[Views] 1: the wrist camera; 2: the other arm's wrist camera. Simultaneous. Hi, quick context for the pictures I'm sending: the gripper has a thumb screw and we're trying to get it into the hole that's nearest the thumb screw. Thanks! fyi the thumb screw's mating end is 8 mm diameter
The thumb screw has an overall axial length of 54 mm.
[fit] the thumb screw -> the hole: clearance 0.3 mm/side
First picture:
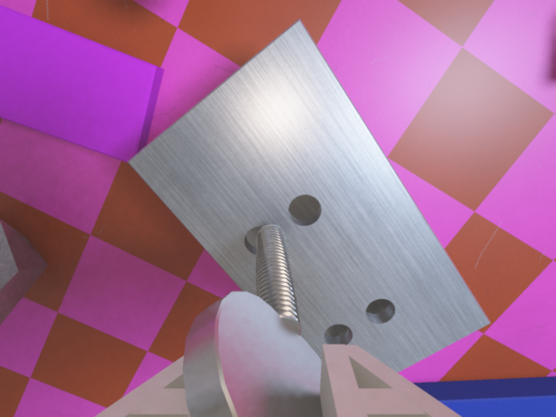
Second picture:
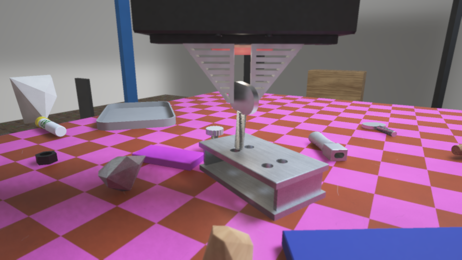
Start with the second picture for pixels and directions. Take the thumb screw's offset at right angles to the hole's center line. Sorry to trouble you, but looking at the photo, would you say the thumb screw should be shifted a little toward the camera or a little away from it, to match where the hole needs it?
toward
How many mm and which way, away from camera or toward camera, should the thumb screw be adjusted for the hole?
2 mm toward the camera.
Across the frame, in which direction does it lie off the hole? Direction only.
right
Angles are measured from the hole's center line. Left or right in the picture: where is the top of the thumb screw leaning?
Right
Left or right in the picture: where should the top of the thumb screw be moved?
Left
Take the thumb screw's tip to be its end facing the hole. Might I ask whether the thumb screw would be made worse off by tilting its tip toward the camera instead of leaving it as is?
No
